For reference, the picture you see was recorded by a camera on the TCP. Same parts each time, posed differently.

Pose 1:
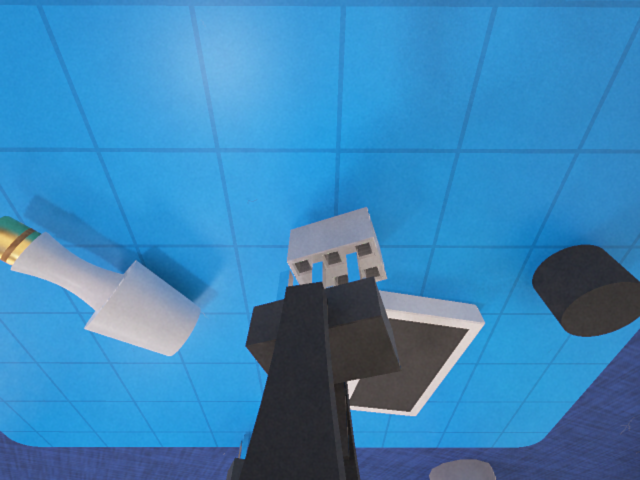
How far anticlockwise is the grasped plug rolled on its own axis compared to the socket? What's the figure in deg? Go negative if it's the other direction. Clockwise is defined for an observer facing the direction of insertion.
0
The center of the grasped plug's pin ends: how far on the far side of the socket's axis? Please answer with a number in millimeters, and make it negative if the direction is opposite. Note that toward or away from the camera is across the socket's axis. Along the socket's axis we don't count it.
-4.6
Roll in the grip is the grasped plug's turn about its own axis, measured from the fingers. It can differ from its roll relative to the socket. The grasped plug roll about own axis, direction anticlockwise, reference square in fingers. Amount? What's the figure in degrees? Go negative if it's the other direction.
+8
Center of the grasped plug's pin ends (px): (324, 278)
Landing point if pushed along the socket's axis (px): (324, 262)

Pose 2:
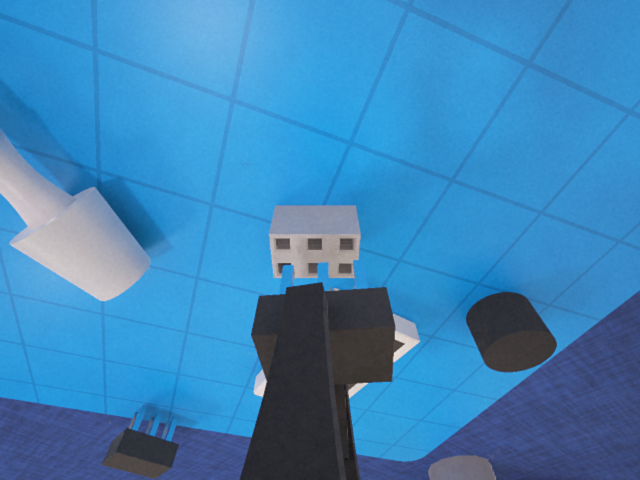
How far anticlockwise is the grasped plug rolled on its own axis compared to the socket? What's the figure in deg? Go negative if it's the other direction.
+6
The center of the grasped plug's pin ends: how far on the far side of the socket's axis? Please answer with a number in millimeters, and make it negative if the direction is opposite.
-0.1
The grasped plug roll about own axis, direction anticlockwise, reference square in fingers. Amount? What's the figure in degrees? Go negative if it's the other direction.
-6
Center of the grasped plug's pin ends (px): (324, 279)
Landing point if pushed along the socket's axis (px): (324, 257)

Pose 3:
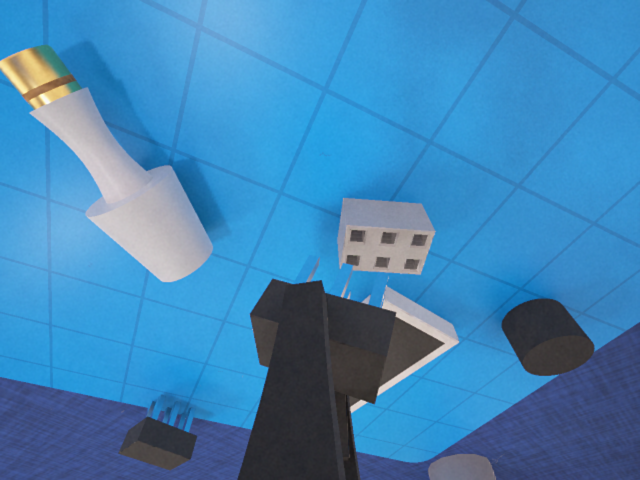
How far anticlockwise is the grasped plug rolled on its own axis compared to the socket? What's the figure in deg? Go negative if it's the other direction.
+4
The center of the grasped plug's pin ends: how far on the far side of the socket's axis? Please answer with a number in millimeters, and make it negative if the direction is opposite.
-4.1
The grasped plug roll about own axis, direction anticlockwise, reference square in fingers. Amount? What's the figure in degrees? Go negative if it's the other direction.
-12
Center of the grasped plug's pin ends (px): (346, 280)
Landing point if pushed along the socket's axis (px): (343, 250)

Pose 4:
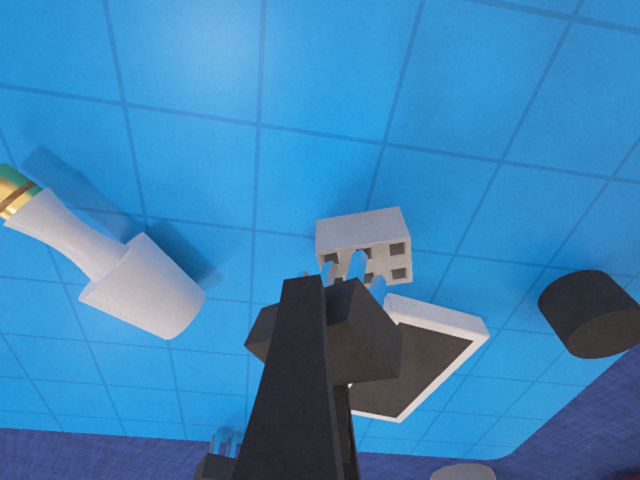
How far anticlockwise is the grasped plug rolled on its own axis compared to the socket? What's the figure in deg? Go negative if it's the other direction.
+25
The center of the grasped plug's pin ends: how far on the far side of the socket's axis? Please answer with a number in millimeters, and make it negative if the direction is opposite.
-3.5
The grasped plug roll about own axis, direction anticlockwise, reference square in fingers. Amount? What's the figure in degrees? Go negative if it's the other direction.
+25
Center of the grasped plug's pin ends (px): (340, 277)
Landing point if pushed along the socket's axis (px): (339, 263)

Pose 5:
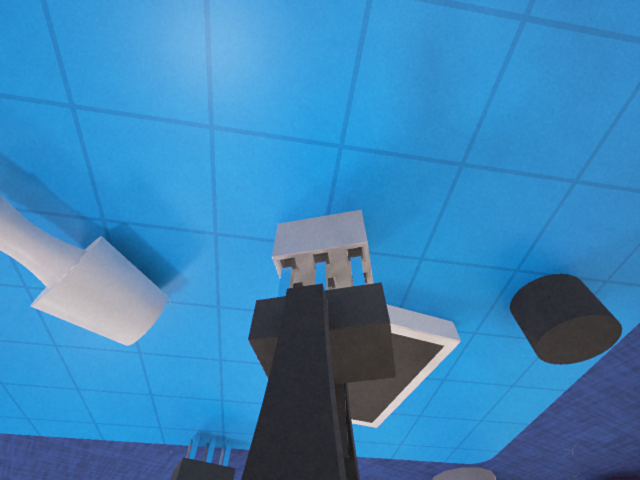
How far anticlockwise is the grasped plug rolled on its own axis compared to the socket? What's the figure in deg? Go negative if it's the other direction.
0
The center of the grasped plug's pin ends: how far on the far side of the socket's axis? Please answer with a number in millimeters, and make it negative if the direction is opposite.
0.0
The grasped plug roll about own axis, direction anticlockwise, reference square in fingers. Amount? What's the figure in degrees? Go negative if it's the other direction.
0
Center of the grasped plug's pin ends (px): (324, 278)
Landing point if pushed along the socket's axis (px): (324, 273)

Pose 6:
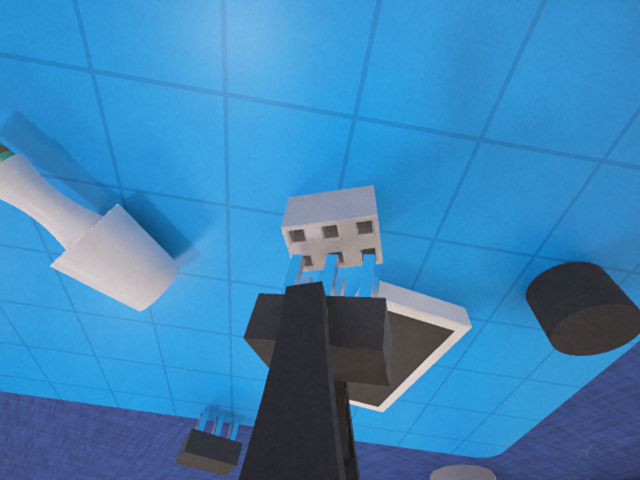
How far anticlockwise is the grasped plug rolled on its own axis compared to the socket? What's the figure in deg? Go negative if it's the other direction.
0
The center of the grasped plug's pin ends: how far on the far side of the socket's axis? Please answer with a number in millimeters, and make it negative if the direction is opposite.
+2.2
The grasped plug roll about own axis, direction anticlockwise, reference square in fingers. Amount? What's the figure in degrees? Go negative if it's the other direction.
-1
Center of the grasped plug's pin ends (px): (336, 268)
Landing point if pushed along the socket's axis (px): (337, 251)

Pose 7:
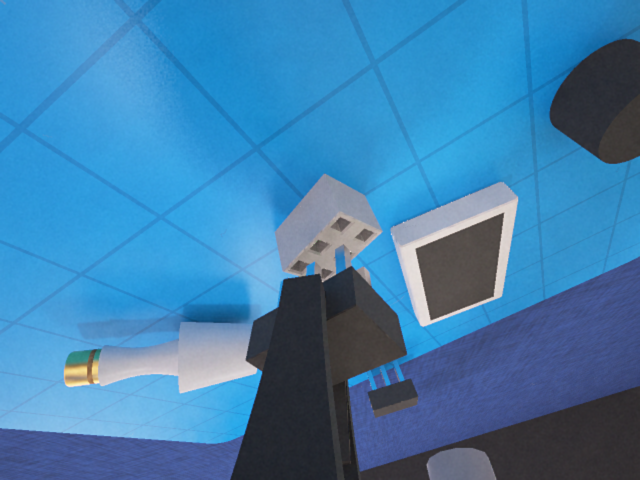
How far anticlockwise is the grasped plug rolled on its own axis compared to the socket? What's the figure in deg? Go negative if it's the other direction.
-15
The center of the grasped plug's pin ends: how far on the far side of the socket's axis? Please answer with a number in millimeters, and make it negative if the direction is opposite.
+0.9
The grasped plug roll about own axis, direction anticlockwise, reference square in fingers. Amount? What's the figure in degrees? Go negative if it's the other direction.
+26
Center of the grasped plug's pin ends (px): (324, 277)
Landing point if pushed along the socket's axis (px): (318, 258)

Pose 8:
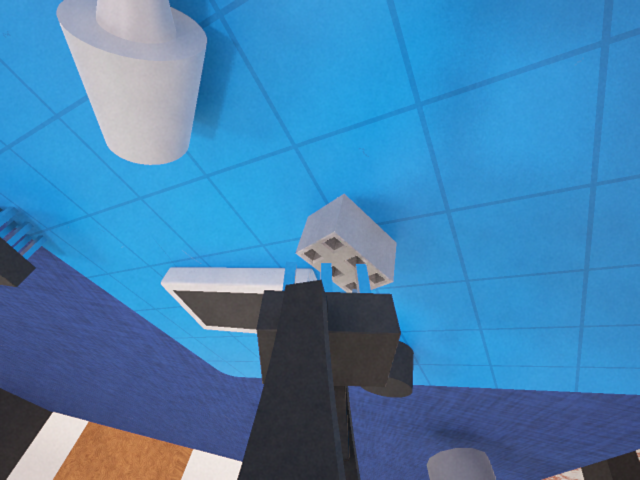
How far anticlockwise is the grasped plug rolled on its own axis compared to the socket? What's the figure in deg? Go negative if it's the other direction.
+43
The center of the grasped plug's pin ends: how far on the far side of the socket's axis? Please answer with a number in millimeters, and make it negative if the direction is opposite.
-6.2
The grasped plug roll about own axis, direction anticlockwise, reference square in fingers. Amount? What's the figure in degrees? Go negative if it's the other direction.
-14
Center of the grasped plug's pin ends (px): (325, 279)
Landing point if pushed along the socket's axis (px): (331, 255)
